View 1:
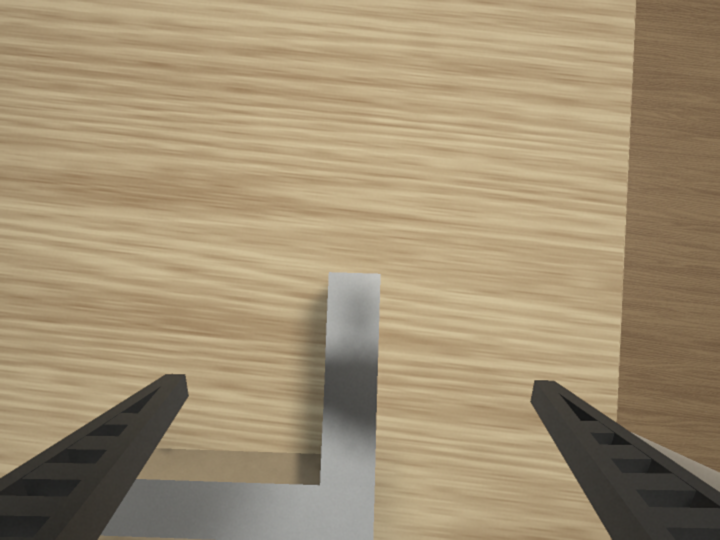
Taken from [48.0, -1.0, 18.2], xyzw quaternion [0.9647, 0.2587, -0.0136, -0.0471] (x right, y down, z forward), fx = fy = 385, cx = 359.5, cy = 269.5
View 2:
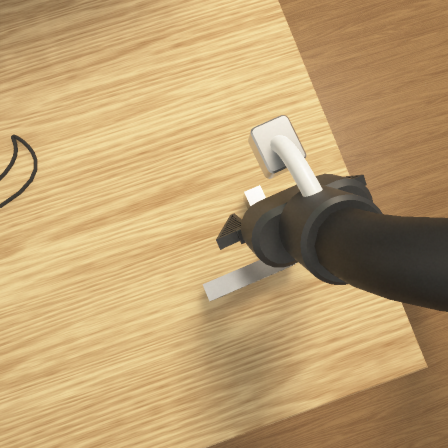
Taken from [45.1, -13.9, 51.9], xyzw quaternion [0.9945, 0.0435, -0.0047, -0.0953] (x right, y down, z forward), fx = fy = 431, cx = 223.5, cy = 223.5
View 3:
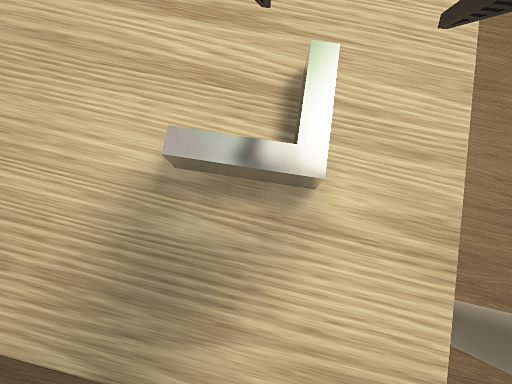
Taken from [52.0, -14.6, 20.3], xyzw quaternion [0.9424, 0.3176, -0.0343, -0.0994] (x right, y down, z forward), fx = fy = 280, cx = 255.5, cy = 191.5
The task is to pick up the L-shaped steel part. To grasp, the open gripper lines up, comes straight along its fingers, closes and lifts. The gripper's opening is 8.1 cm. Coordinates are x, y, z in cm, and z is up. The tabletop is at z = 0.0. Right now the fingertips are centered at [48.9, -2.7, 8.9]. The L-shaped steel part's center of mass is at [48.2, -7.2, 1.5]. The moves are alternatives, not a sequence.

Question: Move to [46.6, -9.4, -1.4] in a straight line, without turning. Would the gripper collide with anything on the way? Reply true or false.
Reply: true

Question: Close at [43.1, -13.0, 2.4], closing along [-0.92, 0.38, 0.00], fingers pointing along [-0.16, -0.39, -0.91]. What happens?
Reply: It slips out of the fingers as they lift.

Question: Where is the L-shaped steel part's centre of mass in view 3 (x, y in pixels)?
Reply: [276, 134]

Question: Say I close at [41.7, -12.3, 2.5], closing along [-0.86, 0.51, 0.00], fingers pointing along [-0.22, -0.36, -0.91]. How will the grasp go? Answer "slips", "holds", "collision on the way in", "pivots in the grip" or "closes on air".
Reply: slips

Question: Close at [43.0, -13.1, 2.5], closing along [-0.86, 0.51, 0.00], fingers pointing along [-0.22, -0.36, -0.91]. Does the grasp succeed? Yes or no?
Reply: No

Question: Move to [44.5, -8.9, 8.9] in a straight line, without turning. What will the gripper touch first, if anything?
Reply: Nothing

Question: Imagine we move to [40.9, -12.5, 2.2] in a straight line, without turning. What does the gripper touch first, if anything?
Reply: The L-shaped steel part

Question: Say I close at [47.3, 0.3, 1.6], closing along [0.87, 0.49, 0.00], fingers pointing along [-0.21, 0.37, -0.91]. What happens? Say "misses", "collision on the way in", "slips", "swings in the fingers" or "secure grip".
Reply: swings in the fingers

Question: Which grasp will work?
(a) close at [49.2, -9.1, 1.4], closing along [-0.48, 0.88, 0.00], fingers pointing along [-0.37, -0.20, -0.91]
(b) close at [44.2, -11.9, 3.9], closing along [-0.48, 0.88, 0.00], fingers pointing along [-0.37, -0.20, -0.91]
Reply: (a)

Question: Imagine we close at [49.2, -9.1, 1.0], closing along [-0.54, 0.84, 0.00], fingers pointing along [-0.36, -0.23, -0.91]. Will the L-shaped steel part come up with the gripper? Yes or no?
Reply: Yes

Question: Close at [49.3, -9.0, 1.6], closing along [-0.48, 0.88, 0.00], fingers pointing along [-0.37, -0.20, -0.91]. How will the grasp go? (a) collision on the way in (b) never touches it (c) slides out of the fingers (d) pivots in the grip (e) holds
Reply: e

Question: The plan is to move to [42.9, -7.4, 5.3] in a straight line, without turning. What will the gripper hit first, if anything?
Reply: Nothing

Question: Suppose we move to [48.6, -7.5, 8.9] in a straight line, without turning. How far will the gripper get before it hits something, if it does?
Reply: All the way

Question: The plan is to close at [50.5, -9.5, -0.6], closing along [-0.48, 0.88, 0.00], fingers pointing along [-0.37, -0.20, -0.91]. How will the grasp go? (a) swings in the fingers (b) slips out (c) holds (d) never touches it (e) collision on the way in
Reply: e
